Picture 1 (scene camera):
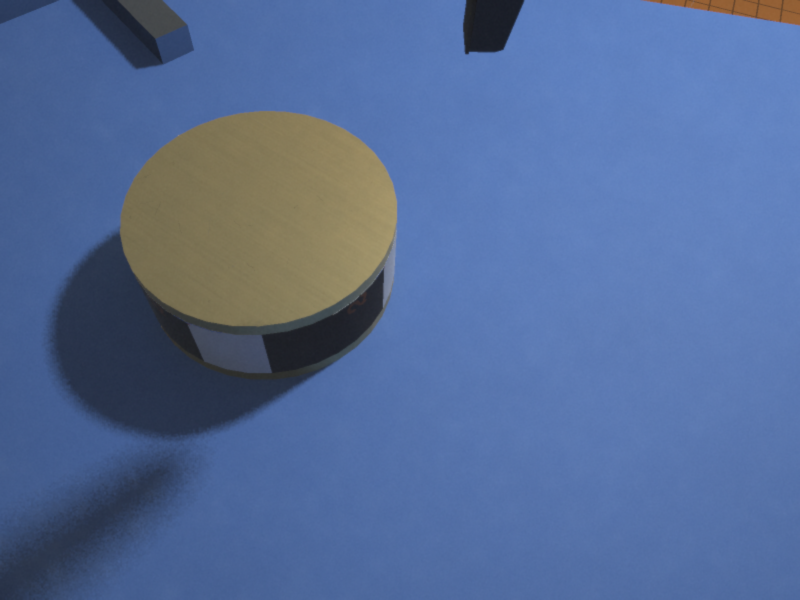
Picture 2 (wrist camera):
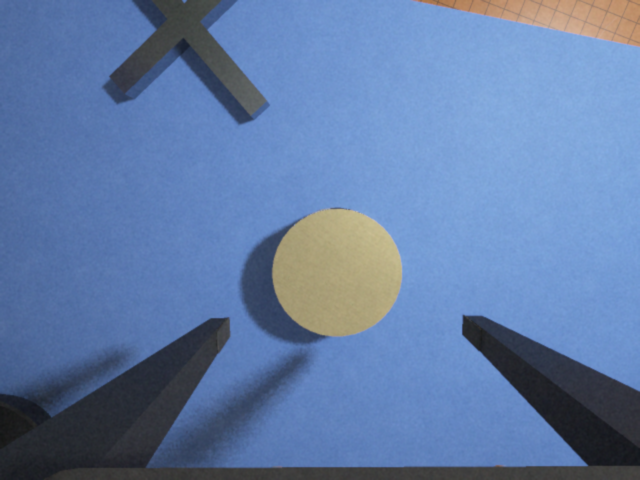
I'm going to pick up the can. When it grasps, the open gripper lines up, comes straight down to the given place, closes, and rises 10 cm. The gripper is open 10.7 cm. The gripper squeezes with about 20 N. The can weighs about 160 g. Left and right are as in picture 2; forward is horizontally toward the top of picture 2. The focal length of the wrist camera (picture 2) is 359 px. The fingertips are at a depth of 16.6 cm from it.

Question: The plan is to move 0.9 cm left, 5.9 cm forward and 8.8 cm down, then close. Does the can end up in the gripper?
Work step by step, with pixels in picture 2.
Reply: Open fingertips: (248, 197) and (404, 195)
Their height above the table: 1.8 cm
Way in: clear.
Between the pads: nothing. They close 0.3 cm to the side of it.
Answer: No

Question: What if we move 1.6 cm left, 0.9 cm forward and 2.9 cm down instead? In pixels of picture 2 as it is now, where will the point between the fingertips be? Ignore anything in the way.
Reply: (312, 289)

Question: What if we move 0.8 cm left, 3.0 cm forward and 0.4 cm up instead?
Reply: (329, 263)

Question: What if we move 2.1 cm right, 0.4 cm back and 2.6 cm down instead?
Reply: (382, 315)

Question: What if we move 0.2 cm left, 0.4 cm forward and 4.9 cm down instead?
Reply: (338, 290)
